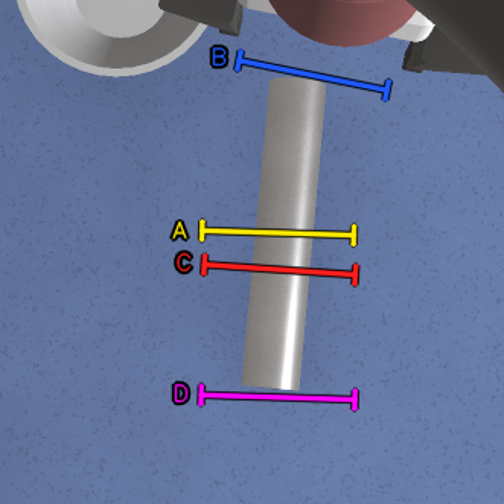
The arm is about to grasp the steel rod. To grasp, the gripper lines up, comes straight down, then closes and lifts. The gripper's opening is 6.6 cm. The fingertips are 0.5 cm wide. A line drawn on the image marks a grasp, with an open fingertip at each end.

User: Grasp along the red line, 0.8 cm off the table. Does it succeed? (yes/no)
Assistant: yes
